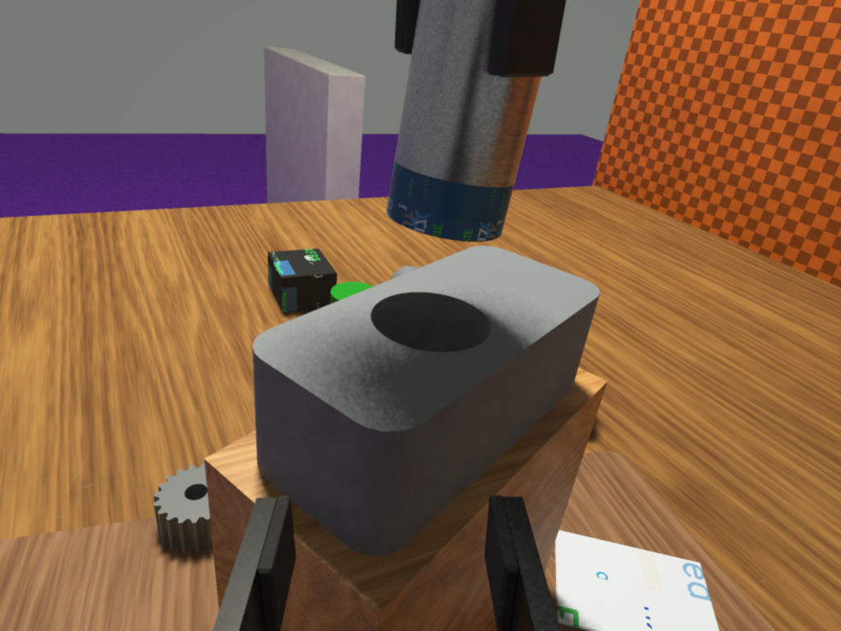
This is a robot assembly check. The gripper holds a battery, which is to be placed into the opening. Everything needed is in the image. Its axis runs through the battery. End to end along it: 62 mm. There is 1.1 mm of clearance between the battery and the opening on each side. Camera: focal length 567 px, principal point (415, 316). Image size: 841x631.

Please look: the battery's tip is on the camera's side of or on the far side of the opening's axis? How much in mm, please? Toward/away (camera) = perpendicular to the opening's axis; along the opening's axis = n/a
Far side, 8.4 mm

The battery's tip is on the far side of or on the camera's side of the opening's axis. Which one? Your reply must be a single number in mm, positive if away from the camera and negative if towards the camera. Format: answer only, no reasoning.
8.4

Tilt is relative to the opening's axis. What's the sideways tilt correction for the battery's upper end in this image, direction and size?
Left, 4°

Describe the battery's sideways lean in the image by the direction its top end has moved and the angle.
Right, 4°

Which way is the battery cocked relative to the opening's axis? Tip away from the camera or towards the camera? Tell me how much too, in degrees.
Towards, 4°
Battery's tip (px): (444, 222)
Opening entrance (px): (431, 319)
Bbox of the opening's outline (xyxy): [371, 292, 490, 352]
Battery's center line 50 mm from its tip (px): (484, 26)
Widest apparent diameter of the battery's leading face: 117 px
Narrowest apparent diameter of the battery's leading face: 31 px
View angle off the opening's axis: 61°
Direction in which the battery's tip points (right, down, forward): [-0.18, 0.89, 0.42]
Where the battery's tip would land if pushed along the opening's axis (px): (432, 306)
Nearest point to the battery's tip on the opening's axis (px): (442, 232)
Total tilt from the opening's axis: 5°
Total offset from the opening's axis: 8.4 mm
